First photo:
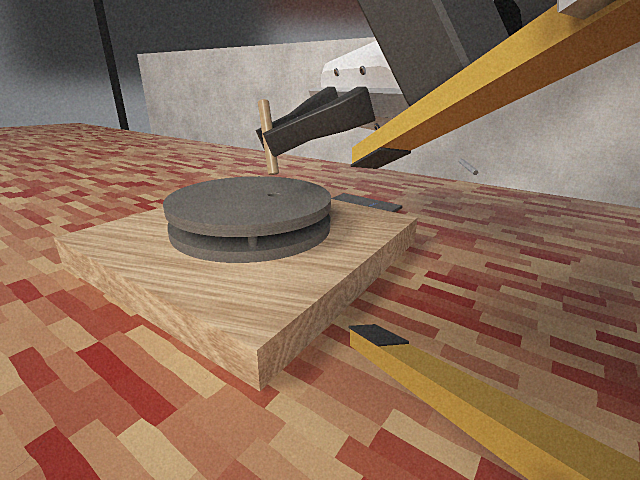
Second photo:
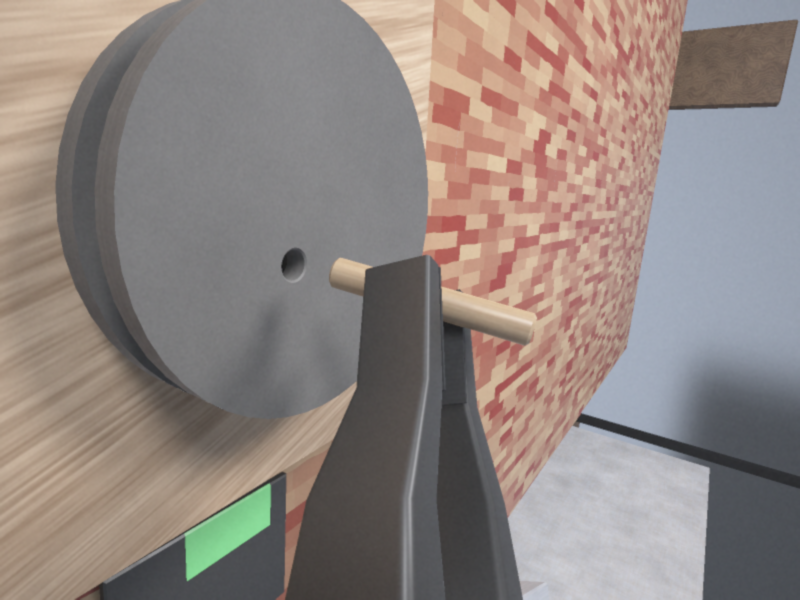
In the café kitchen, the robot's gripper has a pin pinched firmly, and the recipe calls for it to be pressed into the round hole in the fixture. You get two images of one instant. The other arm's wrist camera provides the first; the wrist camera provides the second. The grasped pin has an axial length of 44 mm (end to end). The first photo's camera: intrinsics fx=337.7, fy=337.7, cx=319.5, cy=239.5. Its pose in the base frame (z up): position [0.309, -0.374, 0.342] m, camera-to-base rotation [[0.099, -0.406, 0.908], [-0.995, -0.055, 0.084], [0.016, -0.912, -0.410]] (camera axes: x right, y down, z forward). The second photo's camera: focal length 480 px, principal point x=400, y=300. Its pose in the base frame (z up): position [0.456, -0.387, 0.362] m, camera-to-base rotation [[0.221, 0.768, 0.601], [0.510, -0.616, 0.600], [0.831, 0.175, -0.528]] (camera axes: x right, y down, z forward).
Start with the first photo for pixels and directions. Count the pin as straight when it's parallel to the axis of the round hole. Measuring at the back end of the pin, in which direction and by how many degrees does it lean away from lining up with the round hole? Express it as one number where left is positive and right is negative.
+6°
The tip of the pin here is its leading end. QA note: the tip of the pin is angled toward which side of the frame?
Right
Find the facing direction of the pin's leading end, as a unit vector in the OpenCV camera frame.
[0.13, 0.99, 0.11]
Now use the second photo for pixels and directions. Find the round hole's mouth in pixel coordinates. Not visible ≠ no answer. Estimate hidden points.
x=294, y=265
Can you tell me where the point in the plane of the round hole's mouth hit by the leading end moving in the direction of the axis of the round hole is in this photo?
x=292, y=263
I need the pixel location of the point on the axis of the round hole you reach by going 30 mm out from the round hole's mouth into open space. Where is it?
x=399, y=285
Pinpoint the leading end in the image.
x=334, y=271
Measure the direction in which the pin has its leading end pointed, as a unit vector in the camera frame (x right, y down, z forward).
[-0.94, -0.28, 0.22]
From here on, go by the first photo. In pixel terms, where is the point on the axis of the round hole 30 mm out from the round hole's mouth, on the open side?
x=272, y=146
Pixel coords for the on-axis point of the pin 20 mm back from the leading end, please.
x=269, y=141
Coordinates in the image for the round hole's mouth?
x=274, y=194
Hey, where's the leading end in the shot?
x=273, y=174
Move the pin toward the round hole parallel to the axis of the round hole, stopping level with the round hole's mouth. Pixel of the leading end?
x=274, y=194
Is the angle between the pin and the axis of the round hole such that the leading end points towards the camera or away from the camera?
Towards
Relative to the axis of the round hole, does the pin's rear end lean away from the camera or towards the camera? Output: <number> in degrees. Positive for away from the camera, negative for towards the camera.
19
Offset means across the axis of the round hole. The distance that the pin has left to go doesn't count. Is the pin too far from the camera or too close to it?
Too close to the camera, by 1 mm.
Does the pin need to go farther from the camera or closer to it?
Farther from the camera, by 1 mm.
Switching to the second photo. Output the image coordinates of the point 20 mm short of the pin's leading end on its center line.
x=419, y=297
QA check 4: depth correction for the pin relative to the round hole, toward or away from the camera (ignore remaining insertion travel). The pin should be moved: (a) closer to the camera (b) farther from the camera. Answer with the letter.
b
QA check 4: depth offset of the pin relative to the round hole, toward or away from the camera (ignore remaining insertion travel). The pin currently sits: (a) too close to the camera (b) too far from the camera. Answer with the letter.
a
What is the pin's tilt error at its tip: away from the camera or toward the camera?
The tip is off by 19° toward the camera.
